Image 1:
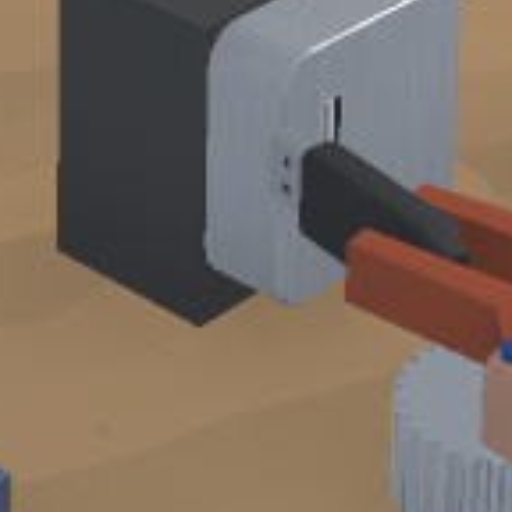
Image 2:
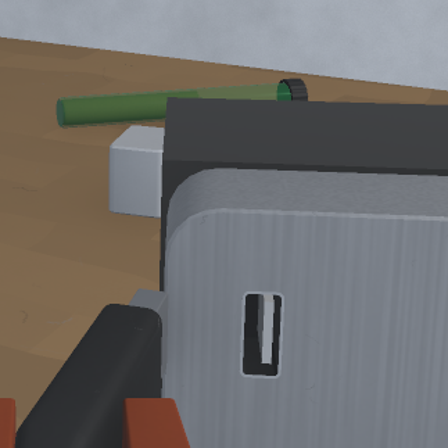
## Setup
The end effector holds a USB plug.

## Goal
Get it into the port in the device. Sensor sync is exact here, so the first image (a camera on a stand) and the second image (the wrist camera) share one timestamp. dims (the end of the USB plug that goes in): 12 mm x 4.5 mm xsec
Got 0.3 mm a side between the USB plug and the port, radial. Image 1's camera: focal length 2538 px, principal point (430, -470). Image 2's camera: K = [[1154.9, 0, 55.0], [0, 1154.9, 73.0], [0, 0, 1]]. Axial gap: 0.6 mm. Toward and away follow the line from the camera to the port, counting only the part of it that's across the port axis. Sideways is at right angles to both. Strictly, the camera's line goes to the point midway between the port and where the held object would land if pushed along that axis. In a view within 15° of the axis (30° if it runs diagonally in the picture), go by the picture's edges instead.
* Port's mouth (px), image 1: (331, 128)
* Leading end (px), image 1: (278, 158)
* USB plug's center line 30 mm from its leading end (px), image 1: (378, 229)
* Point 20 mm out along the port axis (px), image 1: (413, 166)
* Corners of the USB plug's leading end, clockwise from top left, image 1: (268, 133), (288, 125), (287, 184), (267, 191)
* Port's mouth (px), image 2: (261, 335)
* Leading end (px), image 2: (152, 328)
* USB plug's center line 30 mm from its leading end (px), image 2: (93, 431)
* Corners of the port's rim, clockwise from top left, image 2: (245, 293), (281, 295), (277, 376), (242, 374)
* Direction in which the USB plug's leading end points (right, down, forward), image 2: [0.32, -0.21, 0.93]
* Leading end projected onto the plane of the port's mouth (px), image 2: (152, 326)
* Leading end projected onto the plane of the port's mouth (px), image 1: (275, 157)
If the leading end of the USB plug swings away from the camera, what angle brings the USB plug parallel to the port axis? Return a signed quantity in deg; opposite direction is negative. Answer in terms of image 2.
-1
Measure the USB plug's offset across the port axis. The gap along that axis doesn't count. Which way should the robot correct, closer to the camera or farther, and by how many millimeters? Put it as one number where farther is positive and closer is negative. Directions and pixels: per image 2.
+1.4 mm
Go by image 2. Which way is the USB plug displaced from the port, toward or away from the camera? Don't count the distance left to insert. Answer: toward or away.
toward
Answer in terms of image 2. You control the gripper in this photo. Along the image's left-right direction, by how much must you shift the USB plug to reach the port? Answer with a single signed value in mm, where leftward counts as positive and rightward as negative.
-15.5 mm
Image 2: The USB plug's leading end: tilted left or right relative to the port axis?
Right
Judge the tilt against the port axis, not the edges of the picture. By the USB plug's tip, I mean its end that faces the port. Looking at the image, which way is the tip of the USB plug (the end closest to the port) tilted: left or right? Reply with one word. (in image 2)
right
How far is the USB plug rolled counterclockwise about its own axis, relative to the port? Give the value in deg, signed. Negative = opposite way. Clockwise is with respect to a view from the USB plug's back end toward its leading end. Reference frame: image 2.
0
